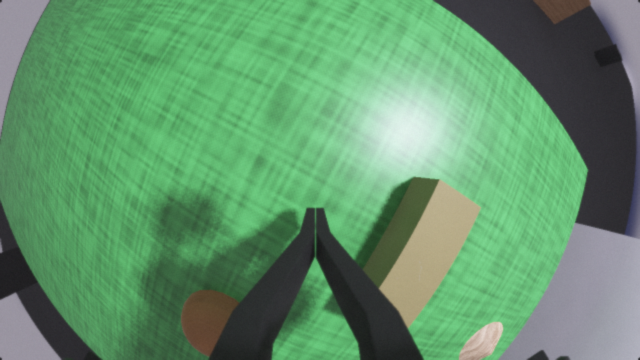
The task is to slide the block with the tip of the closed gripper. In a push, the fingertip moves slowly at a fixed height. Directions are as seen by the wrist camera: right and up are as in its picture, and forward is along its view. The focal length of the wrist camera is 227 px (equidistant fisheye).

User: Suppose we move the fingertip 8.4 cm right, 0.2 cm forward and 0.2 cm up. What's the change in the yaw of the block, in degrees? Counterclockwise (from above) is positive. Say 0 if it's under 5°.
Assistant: -32

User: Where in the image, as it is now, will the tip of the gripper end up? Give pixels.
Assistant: (462, 211)

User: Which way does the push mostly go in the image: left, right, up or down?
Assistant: right

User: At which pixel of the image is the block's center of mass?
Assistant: (410, 259)
